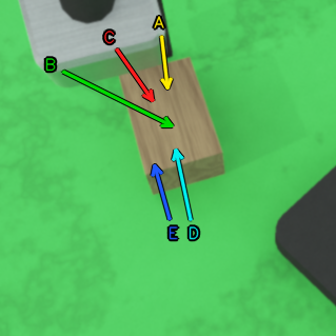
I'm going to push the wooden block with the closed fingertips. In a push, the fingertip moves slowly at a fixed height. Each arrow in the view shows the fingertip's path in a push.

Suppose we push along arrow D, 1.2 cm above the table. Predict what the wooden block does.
It slides along with almost no turn.
